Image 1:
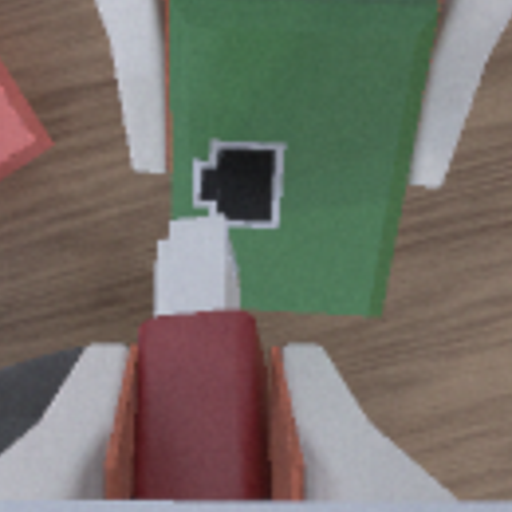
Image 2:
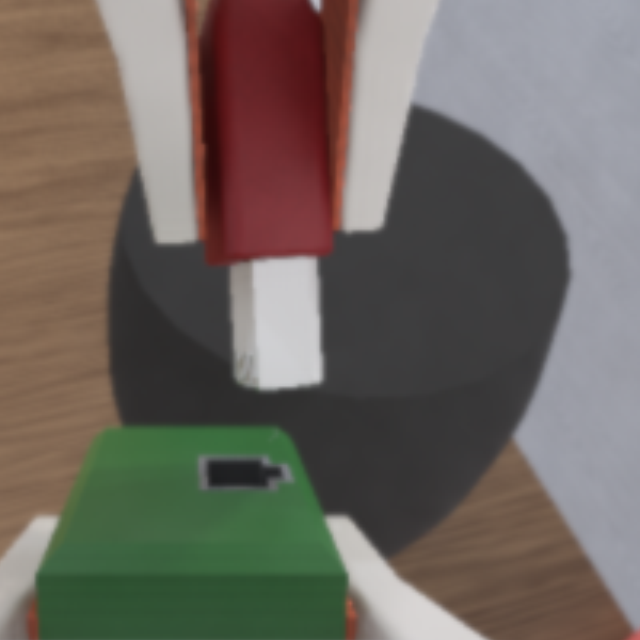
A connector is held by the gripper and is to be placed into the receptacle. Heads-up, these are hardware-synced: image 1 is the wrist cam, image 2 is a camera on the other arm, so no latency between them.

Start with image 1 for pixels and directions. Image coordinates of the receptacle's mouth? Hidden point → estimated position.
(245, 185)

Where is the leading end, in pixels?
(205, 246)

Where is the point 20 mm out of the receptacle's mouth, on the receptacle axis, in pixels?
(238, 296)

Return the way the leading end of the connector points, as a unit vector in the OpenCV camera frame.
[0.01, -0.79, 0.62]

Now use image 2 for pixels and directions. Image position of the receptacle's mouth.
(236, 472)

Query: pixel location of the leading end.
(272, 384)

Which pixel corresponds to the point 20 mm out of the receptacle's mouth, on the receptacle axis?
(238, 314)

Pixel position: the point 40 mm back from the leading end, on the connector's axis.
(255, 41)

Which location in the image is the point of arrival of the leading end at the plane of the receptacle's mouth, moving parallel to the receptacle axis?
(270, 471)

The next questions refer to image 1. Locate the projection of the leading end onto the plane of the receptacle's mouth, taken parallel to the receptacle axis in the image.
(211, 187)

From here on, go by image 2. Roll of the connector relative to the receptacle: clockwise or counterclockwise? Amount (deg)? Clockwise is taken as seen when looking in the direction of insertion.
Counterclockwise, 10.5 degrees

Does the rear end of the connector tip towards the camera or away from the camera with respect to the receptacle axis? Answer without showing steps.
Away

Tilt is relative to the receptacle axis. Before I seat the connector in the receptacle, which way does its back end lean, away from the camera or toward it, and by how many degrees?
Away from the camera, by 6.4 degrees.

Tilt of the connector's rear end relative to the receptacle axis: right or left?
Left

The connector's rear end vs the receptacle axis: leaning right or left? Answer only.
Left

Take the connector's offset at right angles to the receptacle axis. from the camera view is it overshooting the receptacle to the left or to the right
to the right

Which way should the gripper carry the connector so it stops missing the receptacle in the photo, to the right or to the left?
It should carry it to the left.

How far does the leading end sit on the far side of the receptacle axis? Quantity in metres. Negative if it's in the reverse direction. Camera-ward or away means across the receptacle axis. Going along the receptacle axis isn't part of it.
0.0008

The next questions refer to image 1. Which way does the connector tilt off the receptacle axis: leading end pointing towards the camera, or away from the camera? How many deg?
Towards, 6.5 degrees
